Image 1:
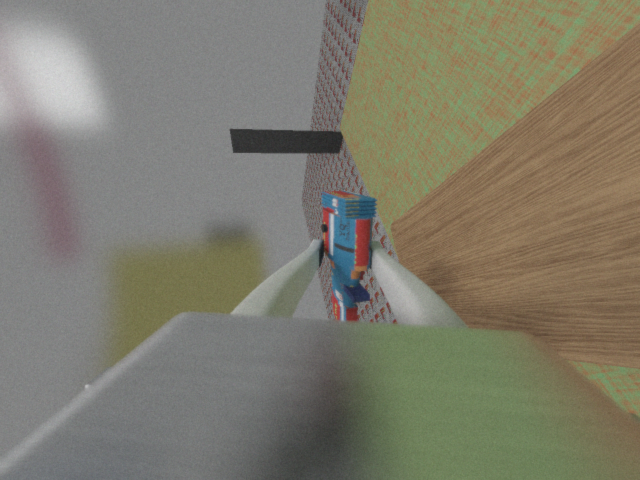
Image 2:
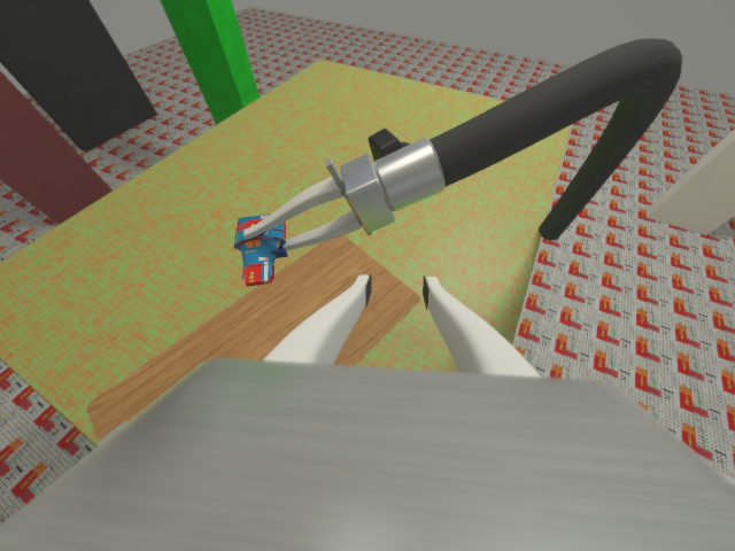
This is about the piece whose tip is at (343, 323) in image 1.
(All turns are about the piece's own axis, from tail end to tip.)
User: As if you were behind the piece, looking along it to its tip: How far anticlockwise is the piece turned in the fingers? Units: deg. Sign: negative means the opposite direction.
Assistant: 21
